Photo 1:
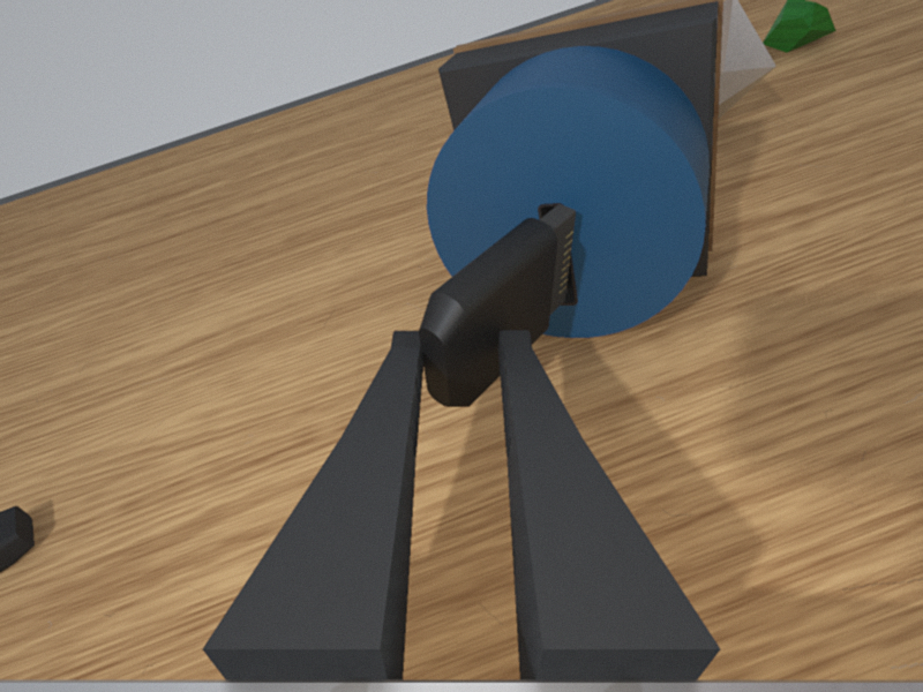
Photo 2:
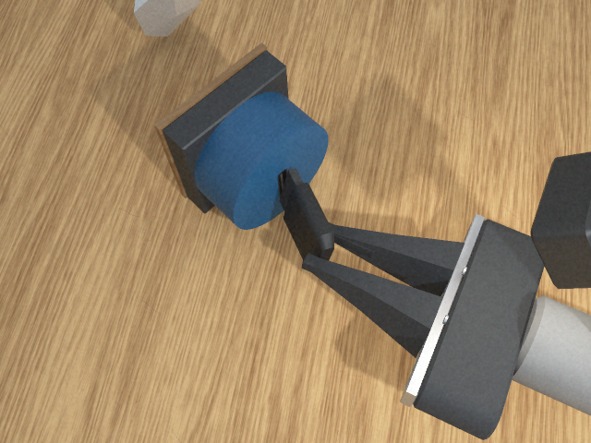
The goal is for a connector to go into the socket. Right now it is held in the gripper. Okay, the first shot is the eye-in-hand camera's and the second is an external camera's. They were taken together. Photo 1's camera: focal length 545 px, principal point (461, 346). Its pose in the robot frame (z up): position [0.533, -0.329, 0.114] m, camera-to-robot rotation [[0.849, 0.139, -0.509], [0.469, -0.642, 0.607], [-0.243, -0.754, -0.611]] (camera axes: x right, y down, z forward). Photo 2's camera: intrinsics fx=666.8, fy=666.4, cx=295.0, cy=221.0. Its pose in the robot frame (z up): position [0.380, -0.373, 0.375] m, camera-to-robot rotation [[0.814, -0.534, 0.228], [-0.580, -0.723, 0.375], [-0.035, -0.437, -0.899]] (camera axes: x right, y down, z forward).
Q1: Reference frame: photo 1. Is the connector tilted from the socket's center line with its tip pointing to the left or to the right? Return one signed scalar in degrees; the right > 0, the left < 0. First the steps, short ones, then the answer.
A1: Tip at (562, 255)
50 mm back along its center line: (442, 363)
If it were straight, that would be at (512, 382)
The difference has a component of 74.5 px to the left
At about 4.48 px/mm, that's 74.5 / 4.48 = 16.6 mm
Its rear end leans asin(16.6 / 50) = 19° that way, so its tip points to the right
Final answer: 19
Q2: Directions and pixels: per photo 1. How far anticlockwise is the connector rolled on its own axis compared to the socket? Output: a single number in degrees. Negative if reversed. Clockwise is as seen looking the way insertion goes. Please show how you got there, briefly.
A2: Across its tip, its midline runs from (553, 252) to (570, 259)
Matched to the socket, that would run from (553, 254) to (570, 257)
So it's rolled about 14° clockwise
Final answer: -14
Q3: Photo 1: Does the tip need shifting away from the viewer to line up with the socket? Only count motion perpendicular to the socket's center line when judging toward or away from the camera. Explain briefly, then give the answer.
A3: Photo 1: tip at (562, 255), socket at (558, 257)
Photo 2: tip at (287, 184), socket at (283, 186)
Let g be the gap along the axis, d the offset away from photo 1's camera, and s the offset to the right in photo 1
s ≈ 0.6 mm
In photo 1 it looks -0.8 mm out along the axis: 0.57 g + 0.82 d = -0.8
In photo 2 it looks 1.4 mm out along the axis: 0.92 g + 0.27 d + 0.27 s = 1.4
Solving: g = 2.1 mm, d = -2.4 mm
Final answer: Yes
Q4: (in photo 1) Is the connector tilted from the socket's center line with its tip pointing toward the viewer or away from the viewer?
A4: Toward
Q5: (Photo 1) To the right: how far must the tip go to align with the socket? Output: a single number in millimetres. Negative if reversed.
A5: -0.6
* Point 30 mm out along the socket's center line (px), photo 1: (532, 324)
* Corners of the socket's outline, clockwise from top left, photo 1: (540, 206), (561, 205), (575, 303), (556, 303)
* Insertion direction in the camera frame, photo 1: [0.34, -0.66, 0.68]
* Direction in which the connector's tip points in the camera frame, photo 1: [0.65, -0.58, 0.50]
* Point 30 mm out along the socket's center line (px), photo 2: (319, 218)
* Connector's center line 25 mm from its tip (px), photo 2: (304, 219)
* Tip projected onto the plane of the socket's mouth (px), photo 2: (285, 182)
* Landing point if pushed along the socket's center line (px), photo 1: (563, 251)
